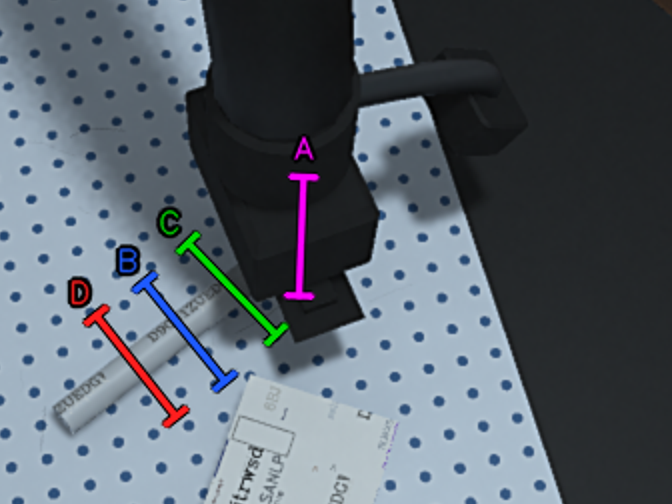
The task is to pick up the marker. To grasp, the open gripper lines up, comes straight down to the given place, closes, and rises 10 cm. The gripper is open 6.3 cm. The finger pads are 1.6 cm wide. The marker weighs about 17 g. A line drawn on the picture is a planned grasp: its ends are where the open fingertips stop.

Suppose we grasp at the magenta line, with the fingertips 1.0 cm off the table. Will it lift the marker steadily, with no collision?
No.
